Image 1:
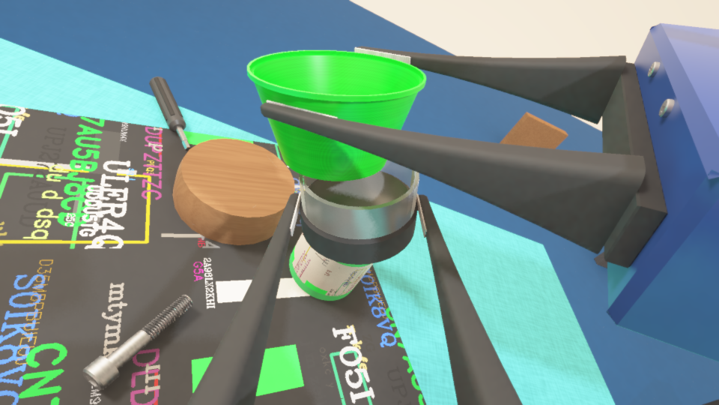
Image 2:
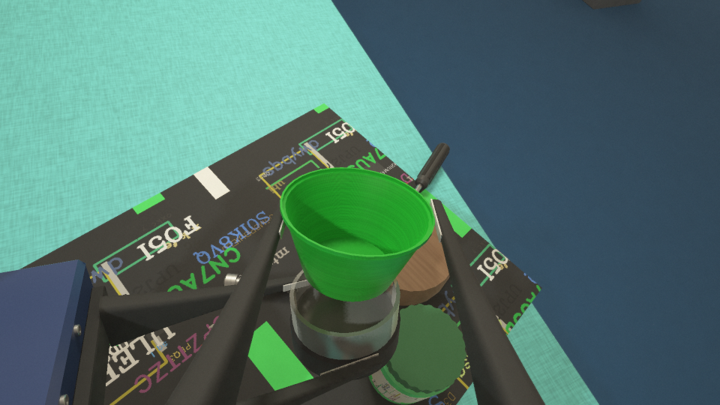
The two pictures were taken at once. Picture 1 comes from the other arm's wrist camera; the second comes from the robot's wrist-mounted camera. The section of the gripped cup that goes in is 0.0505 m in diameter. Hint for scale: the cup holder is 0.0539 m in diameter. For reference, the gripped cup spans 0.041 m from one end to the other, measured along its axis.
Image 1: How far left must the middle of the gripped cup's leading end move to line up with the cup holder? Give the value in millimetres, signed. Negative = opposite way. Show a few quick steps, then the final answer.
Leading end at x=335, y=155, cup holder at x=359, y=171
Gap along the axis ≈ 4.0 mm
Pushed straight in, it lands at x=335, y=162
Its miss has a component of 23.6 px left
Scale that way ≈ 2.03 px/mm
Offset = 23.6 / 2.03 = 11.6 mm
So: -11.6

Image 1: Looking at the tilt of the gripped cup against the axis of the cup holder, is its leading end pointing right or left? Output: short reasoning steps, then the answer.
Leading end at x=335, y=155
30 mm back along its center line: x=337, y=95
If it were straight, that would be at x=333, y=97
The difference has a component of 4.1 px right
At about 2.25 px/mm, that's 4.1 / 2.25 = 1.8 mm
Its tail end leans asin(1.8 / 30) = 3° that way, so its leading end points left
So: left

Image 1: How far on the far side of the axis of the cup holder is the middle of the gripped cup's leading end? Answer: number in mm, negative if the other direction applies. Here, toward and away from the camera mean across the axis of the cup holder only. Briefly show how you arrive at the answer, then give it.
Image 1: leading end at x=335, y=155, cup holder at x=359, y=171
Image 2: leading end at x=348, y=266, cup holder at x=345, y=290
Let g be the gap along the axis, d the offset away from image 1's camera, and s the offset to the right in image 1
s ≈ -11.6 mm
In image 1 it looks 7.4 mm out along the axis: 0.82 g + 0.57 d + 0.02 s = 7.4
In image 2 it looks 2.0 mm across the axis (right is positive): 0.9 d + 0.43 s = 2.0
Solving: g = 3.9 mm, d = 7.8 mm
So: +7.8

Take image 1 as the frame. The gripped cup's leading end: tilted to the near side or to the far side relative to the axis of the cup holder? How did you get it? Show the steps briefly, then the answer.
If it were straight, the gripped cup would be seen about 58° from end-on
It's seen about 64° from end-on
Its tail end leans 64 - 58 = 6° to the far side, so its leading end points to the near side
So: near side
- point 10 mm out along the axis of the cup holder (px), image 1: x=359, y=153
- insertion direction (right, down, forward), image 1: [-0.01, 0.77, 0.63]
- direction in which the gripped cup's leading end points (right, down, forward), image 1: [-0.07, 0.84, 0.54]
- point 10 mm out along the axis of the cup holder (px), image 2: x=345, y=276
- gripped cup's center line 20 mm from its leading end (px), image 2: x=353, y=238
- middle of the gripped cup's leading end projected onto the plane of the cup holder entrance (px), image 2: x=348, y=271

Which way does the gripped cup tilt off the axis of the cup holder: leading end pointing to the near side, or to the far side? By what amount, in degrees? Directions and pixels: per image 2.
0 deg
